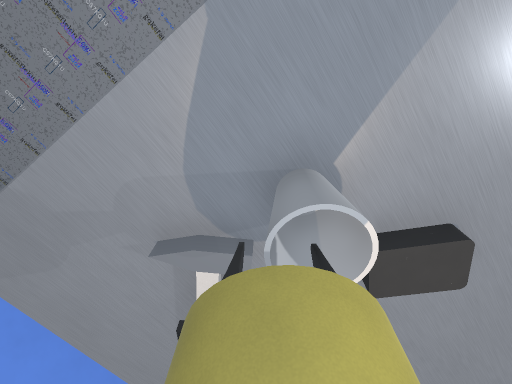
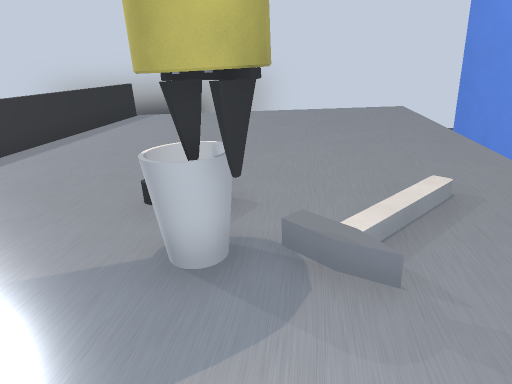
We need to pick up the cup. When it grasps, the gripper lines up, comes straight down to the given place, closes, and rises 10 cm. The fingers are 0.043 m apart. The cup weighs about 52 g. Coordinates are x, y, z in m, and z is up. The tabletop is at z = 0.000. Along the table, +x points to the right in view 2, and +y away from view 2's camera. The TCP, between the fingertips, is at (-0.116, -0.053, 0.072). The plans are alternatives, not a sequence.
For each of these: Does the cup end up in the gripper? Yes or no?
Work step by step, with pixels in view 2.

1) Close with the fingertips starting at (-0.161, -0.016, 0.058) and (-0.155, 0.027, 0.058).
Open fingertips: (165, 177) and (183, 163)
Their height above the table: 0.058 m
Way in: a finger hits the cup at (159, 147).
Answer: No

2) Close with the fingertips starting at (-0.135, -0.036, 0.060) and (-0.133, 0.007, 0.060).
Open fingertips: (192, 181) and (203, 166)
Their height above the table: 0.060 m
Way in: clear.
The fingers overlap it by 0.024 m from their tips.
Width at the pads: 0.004 m
Once gripped, the pads press on it head-on.
Weight: about 52 g
Center of mass: (193, 206), 0.031 m horizontally from the middle of where it's gripped
The pads can hold that.
Answer: Yes

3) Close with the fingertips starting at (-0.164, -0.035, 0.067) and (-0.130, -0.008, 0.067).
Open fingertips: (153, 174) and (203, 162)
Their height above the table: 0.067 m
Way in: a finger hits the cup at (145, 152).
Answer: No
